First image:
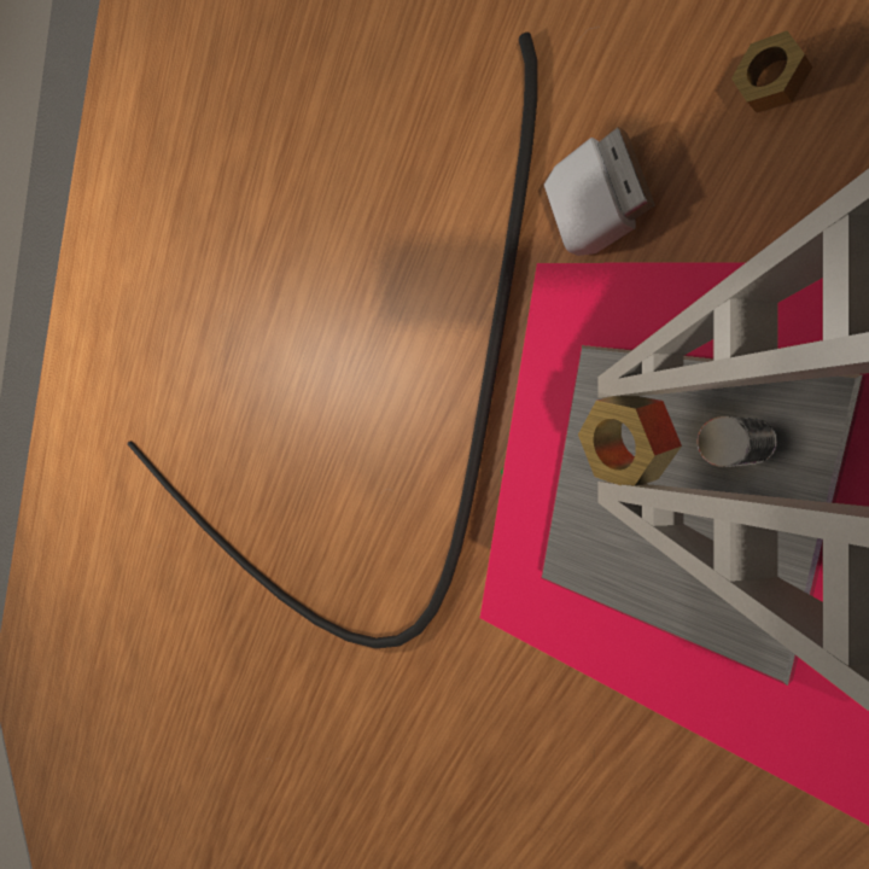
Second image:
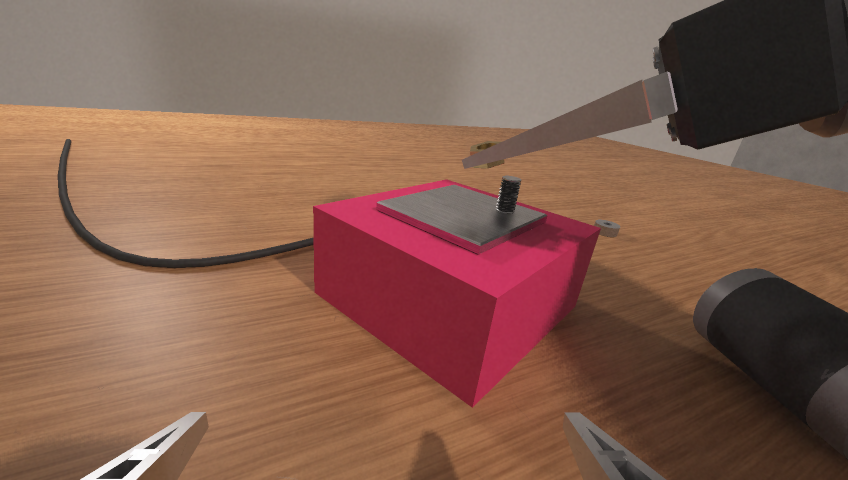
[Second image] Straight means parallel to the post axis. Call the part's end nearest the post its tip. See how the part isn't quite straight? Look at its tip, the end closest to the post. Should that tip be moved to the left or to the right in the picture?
Left
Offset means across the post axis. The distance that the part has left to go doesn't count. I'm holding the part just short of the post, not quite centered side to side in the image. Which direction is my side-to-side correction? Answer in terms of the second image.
Rightward.
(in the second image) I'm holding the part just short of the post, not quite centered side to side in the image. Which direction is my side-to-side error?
Leftward.
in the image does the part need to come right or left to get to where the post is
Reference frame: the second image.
right
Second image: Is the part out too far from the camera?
Yes
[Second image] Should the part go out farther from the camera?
No
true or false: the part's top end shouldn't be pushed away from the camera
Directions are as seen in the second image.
false
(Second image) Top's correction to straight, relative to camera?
8.5° away from the camera.
